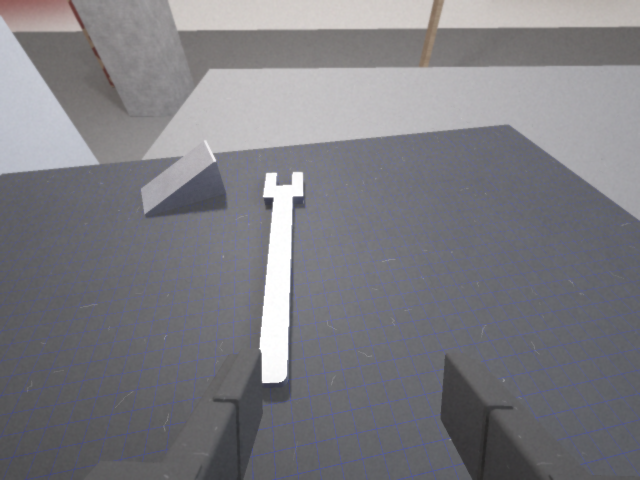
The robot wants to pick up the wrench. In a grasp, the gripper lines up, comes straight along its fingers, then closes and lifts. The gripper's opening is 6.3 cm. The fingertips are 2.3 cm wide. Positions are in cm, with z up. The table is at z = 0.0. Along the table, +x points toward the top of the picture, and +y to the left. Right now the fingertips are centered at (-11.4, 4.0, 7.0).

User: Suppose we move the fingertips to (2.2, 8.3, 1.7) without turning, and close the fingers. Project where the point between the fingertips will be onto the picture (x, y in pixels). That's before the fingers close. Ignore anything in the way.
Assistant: (281, 222)

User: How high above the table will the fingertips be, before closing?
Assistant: 1.7 cm

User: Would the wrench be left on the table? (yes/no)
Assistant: no

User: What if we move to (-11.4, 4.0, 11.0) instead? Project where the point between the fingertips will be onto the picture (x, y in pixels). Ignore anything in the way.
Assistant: (364, 335)

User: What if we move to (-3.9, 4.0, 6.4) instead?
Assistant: (340, 238)
